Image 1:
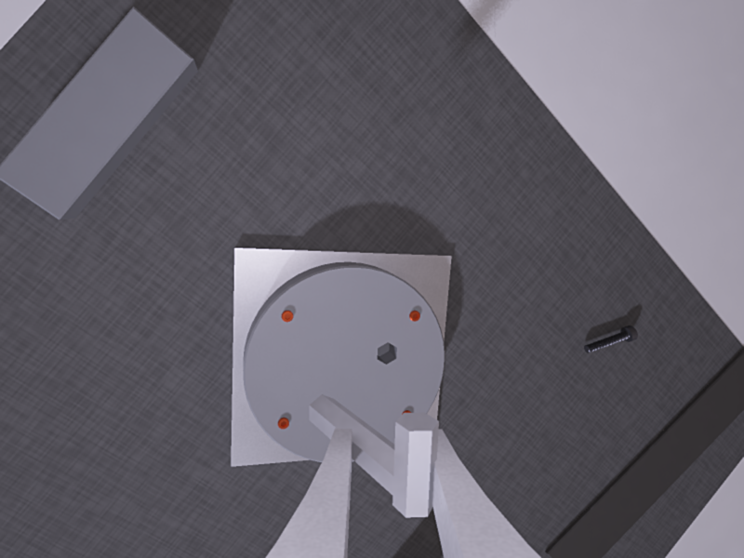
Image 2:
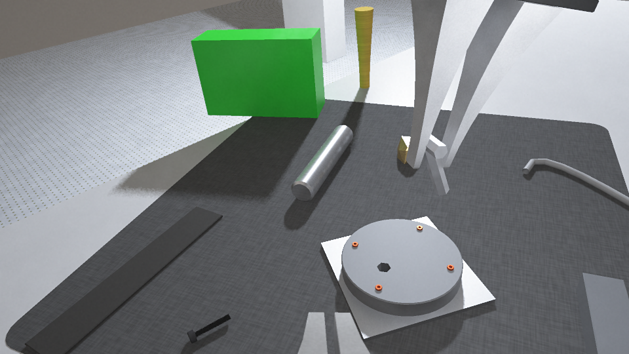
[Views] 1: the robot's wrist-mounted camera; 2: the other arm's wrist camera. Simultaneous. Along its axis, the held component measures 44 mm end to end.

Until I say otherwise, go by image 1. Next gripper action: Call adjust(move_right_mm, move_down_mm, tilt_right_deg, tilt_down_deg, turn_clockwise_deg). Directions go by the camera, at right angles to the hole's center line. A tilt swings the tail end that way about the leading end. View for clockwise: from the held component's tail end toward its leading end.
adjust(35.3, 5.9, -19, -2, 3)
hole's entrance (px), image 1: [387, 353]
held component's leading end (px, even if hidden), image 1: [320, 408]
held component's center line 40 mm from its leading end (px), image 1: [416, 487]
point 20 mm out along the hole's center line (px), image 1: [403, 370]
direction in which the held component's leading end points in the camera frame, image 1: [-0.56, -0.17, 0.81]
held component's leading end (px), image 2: [442, 191]
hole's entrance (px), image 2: [383, 267]
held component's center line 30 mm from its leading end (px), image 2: [430, 153]
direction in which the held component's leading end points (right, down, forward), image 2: [0.39, 0.72, 0.58]
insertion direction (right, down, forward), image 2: [0.08, 0.83, 0.55]
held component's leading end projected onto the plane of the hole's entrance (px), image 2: [435, 257]
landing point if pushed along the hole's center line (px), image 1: [298, 346]
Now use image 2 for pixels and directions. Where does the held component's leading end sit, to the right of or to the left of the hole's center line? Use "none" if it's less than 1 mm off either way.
right
